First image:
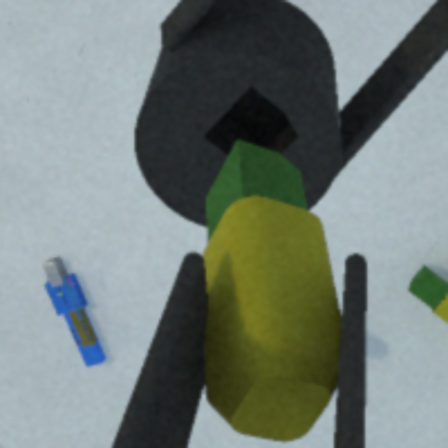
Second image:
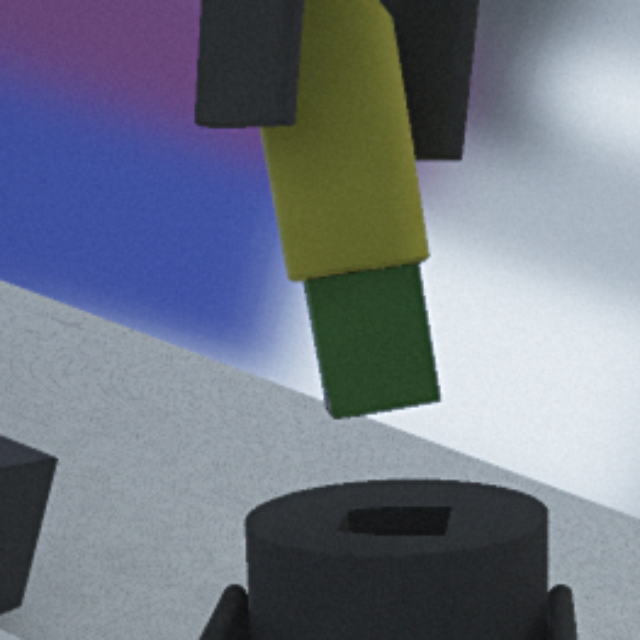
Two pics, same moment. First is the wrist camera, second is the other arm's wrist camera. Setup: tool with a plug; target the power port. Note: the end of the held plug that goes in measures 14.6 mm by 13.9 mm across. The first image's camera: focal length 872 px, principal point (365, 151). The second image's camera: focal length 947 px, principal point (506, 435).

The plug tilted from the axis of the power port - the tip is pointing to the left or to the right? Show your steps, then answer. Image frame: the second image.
Tip at (381, 406)
50 mm back along its center line: (314, 17)
If it were straight, that would be at (372, 12)
The difference has a component of 58.6 px to the left
At about 8.1 px/mm, that's 58.6 / 8.1 = 7.2 mm
Its back end leans asin(7.2 / 50) = 8° that way, so its tip points to the right
So: Right
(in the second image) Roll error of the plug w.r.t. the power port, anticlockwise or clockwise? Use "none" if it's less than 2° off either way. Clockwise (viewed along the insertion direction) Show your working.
Across its tip, its midline runs from (329, 416) to (431, 397)
Matched to the power port, that would run from (330, 414) to (432, 399)
So it's rolled about 16° anticlockwise
So: Anticlockwise
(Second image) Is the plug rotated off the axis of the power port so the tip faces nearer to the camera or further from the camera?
Nearer
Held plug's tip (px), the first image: (255, 179)
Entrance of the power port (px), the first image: (254, 133)
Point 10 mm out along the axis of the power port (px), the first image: (252, 157)
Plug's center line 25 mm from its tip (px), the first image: (265, 270)
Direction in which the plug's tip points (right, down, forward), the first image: [-0.17, -0.58, 0.80]
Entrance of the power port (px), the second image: (395, 520)
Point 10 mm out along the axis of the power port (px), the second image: (393, 448)
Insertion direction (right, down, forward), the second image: [0.00, 0.98, 0.17]
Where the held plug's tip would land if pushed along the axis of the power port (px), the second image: (383, 518)
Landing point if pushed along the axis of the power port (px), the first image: (258, 139)
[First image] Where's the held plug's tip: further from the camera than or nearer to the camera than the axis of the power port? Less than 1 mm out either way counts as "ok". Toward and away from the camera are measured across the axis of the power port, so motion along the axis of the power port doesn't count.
Further
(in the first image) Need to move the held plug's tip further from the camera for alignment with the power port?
No
